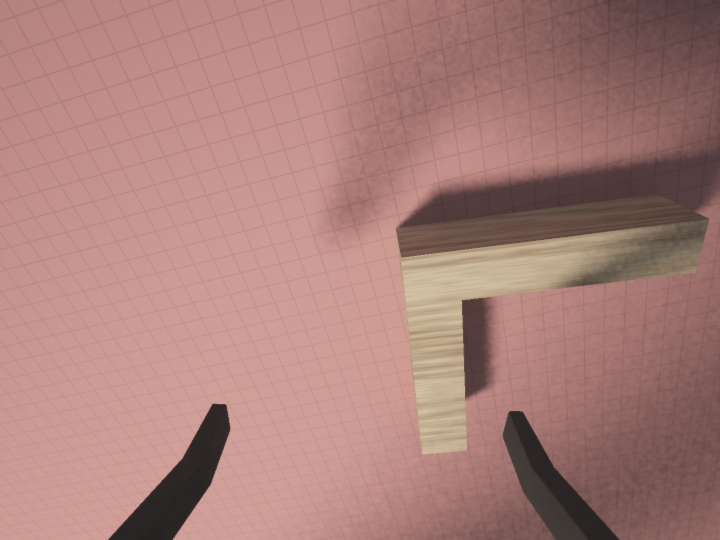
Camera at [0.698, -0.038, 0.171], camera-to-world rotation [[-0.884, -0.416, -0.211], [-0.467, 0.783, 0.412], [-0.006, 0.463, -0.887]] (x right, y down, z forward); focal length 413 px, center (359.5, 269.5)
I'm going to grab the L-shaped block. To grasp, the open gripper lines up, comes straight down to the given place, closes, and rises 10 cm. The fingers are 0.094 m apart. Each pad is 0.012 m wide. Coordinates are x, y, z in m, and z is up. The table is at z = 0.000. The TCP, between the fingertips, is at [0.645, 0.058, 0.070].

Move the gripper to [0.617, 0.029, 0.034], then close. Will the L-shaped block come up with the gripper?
No

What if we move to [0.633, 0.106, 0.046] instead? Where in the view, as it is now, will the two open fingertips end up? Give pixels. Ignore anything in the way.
[233, 452] and [444, 457]

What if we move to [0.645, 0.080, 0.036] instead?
[234, 387] and [451, 393]

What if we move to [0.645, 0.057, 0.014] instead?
[265, 319] and [470, 325]
